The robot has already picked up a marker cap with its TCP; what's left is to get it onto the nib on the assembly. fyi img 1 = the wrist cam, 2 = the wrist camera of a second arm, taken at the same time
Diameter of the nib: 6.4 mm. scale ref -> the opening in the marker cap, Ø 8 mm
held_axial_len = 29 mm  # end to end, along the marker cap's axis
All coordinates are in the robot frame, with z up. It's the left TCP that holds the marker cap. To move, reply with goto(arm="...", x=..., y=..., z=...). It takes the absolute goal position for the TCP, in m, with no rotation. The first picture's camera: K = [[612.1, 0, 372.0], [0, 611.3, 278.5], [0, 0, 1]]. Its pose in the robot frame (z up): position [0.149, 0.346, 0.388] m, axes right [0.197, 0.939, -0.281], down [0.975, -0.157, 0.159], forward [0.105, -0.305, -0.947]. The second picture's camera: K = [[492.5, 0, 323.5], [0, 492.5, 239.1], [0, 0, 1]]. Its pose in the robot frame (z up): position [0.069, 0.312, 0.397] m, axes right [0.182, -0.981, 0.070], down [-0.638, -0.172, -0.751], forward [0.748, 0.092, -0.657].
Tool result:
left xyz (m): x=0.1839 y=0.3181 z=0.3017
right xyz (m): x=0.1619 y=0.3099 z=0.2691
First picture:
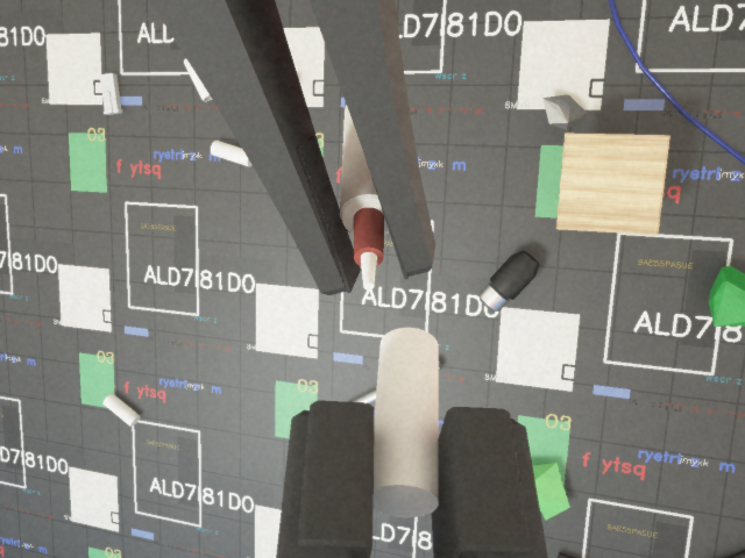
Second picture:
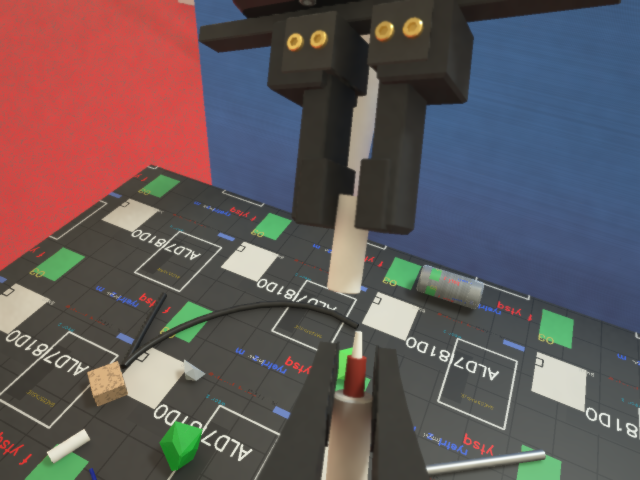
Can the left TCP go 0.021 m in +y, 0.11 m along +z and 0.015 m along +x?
goto(arm="left", x=0.1989, y=0.3391, z=0.4117)
